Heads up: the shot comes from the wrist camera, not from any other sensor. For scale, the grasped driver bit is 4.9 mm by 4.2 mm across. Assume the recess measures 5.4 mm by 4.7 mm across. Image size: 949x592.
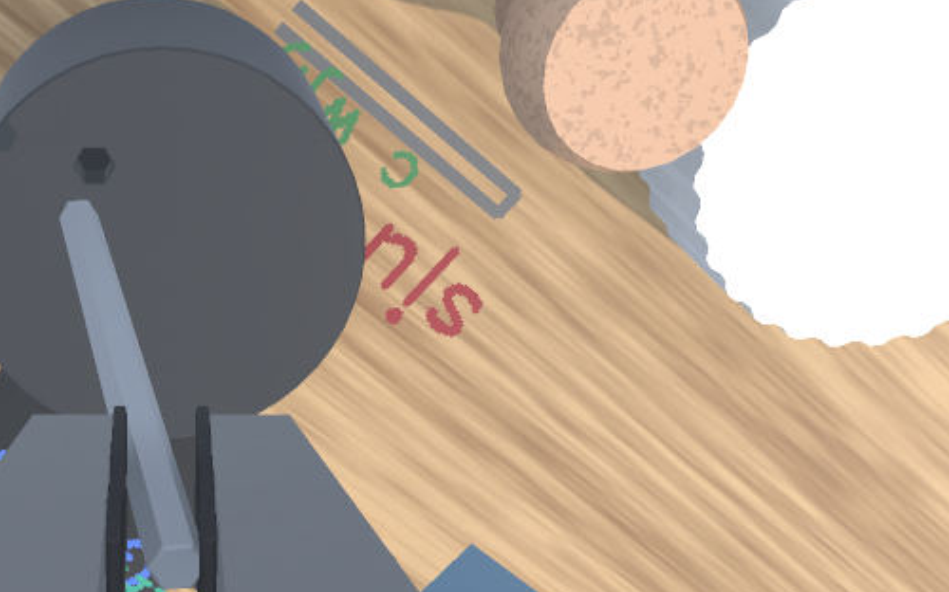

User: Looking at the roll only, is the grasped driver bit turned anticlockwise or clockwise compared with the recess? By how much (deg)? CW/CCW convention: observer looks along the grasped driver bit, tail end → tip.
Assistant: 0.0 degrees
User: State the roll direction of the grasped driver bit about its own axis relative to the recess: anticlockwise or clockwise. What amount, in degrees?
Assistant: 0.0 degrees
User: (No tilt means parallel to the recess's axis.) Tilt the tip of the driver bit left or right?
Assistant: Right
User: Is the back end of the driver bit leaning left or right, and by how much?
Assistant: Right, 6.8°
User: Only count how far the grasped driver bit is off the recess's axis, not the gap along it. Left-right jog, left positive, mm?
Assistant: -1.7 mm
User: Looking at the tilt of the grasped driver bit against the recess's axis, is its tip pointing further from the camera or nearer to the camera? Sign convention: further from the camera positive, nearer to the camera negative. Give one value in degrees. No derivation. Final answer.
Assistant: -1.1
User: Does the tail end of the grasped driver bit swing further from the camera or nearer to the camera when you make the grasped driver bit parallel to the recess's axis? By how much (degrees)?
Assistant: nearer, 1.1 degrees
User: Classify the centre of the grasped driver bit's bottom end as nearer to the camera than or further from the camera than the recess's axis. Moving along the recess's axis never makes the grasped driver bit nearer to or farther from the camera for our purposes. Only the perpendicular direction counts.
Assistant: further
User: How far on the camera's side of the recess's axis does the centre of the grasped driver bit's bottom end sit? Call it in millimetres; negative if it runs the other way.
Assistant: -2.8
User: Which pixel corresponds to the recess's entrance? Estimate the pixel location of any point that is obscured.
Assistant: (93, 166)
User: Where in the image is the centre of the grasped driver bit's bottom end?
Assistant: (78, 215)
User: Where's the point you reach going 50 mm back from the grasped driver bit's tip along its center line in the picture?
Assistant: (130, 397)
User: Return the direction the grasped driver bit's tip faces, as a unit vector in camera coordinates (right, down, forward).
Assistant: [-0.15, -0.52, 0.84]
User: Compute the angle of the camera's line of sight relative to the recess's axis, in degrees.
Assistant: 16.8 degrees
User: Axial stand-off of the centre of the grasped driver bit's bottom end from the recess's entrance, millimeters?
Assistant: 12.1 mm
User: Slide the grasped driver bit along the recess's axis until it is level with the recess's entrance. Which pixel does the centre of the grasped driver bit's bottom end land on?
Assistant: (80, 186)
